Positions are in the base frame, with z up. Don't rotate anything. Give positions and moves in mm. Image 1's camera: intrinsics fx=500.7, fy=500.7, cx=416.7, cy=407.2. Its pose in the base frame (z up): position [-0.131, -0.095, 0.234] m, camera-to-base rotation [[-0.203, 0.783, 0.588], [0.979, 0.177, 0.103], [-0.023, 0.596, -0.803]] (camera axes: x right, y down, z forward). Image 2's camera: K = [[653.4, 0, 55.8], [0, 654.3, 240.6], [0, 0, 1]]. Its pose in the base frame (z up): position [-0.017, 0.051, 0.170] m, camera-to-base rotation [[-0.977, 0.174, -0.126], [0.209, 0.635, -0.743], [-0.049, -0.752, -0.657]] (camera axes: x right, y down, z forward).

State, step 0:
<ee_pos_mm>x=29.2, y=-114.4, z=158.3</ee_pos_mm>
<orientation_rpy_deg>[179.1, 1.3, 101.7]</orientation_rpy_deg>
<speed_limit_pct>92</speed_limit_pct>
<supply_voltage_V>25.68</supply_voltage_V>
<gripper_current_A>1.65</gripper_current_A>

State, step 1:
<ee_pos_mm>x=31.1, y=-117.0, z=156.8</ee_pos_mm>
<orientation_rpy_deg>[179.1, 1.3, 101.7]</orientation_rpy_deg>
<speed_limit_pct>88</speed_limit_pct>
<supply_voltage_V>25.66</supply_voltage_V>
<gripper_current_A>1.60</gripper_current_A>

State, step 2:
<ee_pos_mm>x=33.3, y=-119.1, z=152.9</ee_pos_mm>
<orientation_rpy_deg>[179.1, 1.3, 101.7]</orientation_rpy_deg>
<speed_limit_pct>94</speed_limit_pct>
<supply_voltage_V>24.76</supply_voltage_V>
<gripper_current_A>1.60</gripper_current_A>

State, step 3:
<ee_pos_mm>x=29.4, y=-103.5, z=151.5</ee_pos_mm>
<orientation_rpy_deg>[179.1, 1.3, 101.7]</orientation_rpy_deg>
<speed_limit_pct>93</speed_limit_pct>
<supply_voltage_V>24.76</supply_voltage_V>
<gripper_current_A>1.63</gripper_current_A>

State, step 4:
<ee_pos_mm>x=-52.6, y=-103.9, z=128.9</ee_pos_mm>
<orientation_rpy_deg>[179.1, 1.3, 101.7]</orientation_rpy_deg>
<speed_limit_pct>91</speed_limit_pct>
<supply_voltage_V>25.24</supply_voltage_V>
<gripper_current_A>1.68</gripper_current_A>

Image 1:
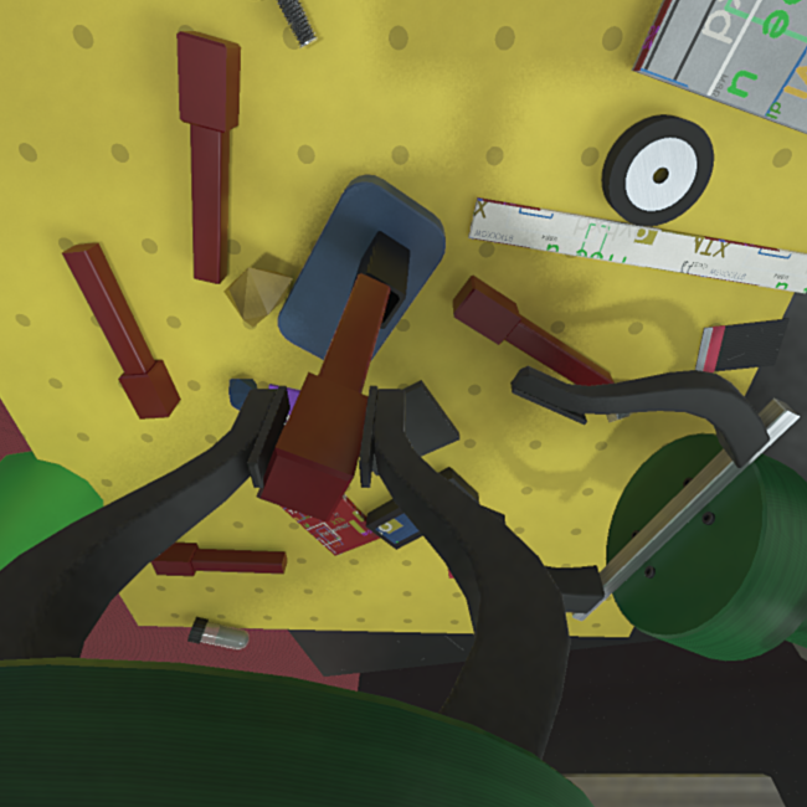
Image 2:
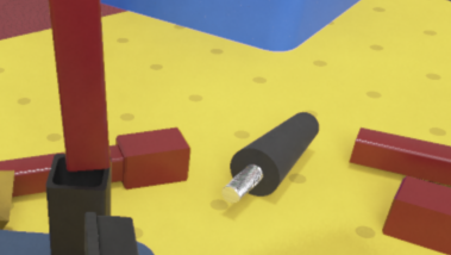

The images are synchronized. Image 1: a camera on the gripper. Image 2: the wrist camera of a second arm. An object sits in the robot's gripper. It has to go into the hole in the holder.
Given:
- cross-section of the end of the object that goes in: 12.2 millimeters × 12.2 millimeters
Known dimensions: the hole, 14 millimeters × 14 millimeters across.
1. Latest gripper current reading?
1.68 A

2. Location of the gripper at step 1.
x=31.1, y=-117.0, z=156.8

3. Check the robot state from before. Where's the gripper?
x=-52.6, y=-103.9, z=128.9

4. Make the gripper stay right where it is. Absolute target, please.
x=-52.6, y=-103.9, z=128.9
